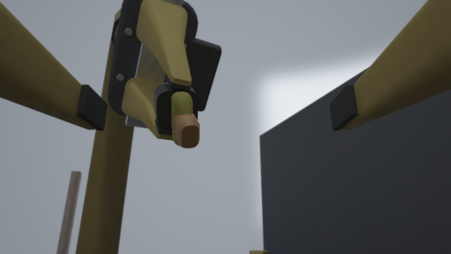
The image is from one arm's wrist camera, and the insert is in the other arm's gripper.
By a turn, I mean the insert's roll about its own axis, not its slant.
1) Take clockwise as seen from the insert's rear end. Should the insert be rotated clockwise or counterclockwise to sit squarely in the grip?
counterclockwise
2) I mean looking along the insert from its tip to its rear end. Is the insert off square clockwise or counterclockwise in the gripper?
counterclockwise
